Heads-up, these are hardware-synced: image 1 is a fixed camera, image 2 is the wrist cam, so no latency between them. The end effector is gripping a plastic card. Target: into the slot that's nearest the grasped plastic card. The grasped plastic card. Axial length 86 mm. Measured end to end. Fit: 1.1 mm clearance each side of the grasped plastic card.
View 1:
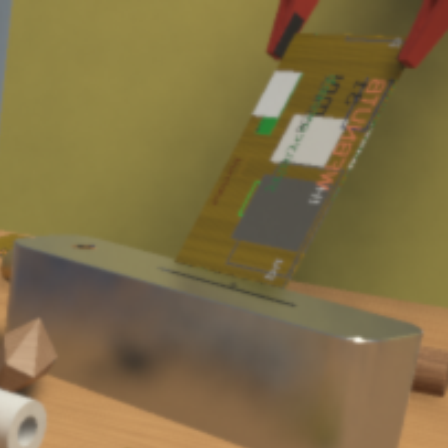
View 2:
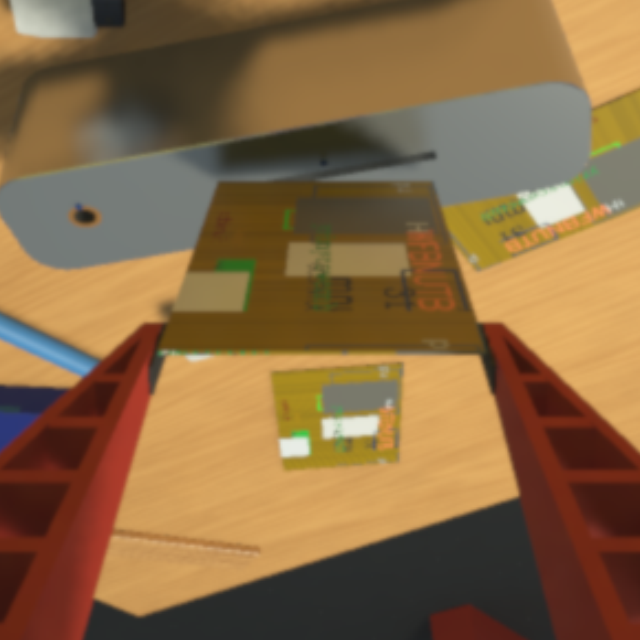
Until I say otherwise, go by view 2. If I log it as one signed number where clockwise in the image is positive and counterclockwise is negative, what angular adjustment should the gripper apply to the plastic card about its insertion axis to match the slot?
-12°
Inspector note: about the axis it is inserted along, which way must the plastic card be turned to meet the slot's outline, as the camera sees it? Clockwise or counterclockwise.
counterclockwise
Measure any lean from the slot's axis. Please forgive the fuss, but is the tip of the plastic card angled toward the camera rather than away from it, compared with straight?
No
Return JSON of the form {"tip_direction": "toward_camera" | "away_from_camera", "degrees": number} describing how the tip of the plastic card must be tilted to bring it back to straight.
{"tip_direction": "toward_camera", "degrees": 29}
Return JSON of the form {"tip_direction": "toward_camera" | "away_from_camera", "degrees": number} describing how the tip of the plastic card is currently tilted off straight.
{"tip_direction": "away_from_camera", "degrees": 29}
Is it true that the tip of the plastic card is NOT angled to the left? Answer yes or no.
yes
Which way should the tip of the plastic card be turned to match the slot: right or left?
Left
